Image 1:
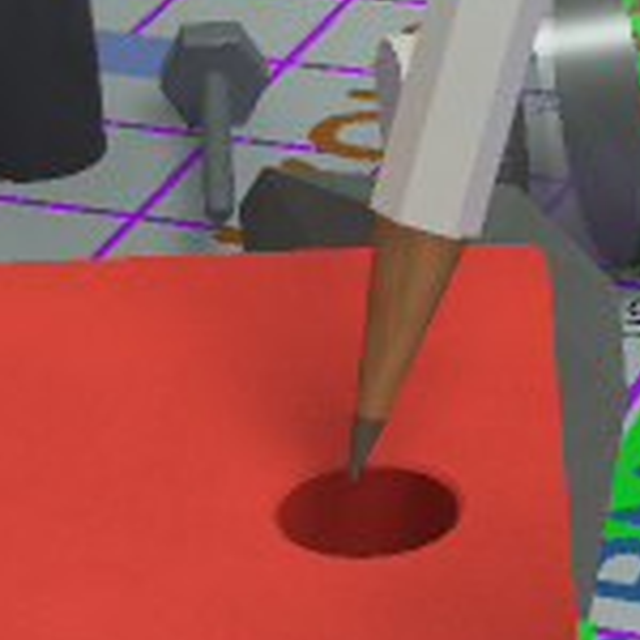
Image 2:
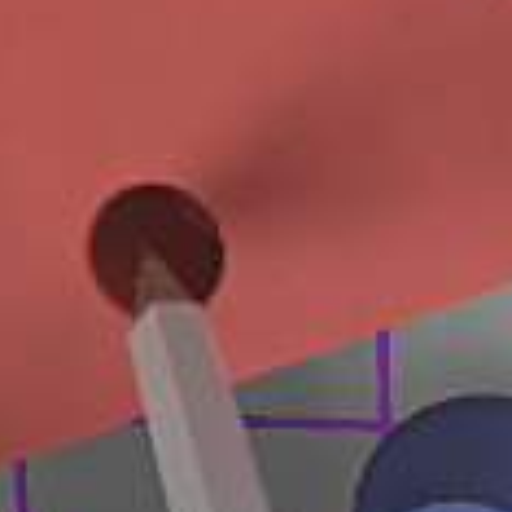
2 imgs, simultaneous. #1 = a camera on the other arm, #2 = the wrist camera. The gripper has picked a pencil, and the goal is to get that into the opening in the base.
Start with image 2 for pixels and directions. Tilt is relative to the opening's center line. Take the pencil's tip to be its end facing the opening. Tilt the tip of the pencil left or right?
Right
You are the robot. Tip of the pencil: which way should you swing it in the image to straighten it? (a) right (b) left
a
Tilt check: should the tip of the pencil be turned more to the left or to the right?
right
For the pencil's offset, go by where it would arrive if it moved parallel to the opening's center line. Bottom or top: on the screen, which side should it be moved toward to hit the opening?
bottom
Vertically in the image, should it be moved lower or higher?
Lower
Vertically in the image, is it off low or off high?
High
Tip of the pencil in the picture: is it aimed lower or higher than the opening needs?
higher
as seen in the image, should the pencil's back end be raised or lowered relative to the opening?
it should be raised.
